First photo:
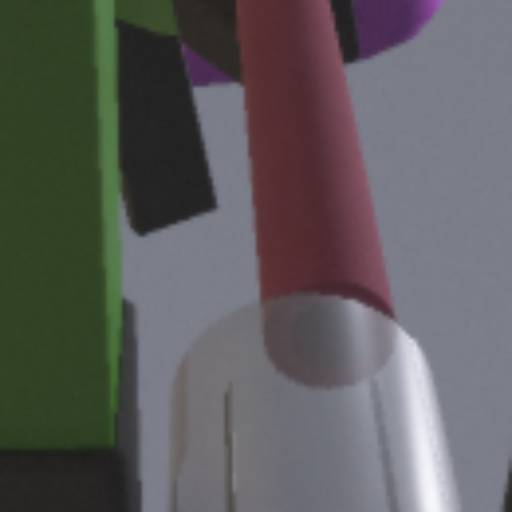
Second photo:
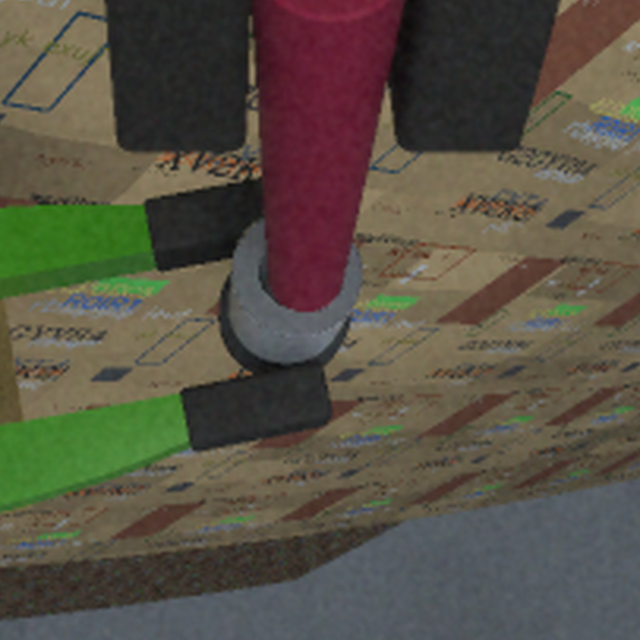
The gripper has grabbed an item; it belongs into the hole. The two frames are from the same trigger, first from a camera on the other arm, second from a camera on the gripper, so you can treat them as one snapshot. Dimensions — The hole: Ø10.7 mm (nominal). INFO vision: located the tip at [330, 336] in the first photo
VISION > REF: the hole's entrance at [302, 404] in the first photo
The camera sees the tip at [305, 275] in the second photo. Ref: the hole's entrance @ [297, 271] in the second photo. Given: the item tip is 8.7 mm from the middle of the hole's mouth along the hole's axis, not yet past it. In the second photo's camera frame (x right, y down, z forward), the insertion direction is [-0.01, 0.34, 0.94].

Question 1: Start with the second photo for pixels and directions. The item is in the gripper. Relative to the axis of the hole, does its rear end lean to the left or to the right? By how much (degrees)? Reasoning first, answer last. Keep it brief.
Tip at [305, 275]
50 mm back along its center line: [315, 155]
If it were straight, that would be at [348, 152]
The difference has a component of 33.0 px to the left
At about 11.13 px/mm, that's 33.0 / 11.13 = 3.0 mm
Its rear end leans asin(3.0 / 50) = 3° that way, so its tip points to the right
Answer: left, 3°
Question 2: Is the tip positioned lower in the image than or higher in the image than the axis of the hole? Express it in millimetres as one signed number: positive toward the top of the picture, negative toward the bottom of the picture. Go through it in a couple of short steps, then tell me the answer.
Tip at [305, 275], hole at [297, 271]
Gap along the axis ≈ 8.7 mm
Pushed straight in, it lands at [300, 289]
Its miss has a component of 18.0 px toward the bottom of the picture
Scale that way ≈ 7.15 px/mm
Offset = 18.0 / 7.15 = 2.5 mm
Answer: -2.5
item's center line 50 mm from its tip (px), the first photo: [289, 50]
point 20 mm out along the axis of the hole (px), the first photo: [287, 261]
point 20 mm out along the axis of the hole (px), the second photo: [308, 234]
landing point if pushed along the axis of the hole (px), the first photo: [339, 403]
